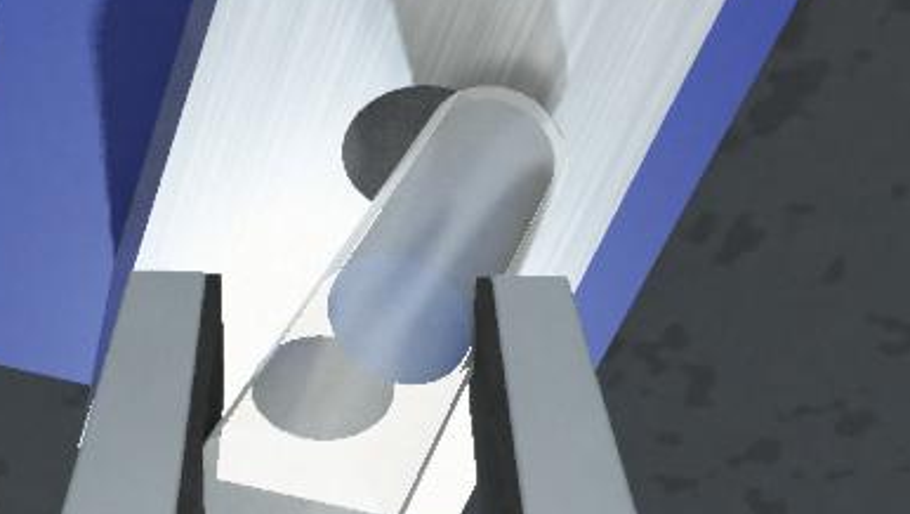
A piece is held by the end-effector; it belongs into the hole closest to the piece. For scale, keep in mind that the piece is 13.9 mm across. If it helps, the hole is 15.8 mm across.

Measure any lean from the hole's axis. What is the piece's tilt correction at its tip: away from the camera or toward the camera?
The tip needs 11.1° toward the camera.
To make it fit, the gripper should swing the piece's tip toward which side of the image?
Left
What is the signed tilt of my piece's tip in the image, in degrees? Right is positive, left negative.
18.1°
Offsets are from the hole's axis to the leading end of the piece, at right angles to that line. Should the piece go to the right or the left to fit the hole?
It should go to the left.
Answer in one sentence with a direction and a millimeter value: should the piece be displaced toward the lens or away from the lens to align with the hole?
It should be displaced 1.3 mm away from the lens.
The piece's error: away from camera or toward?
Toward the camera.
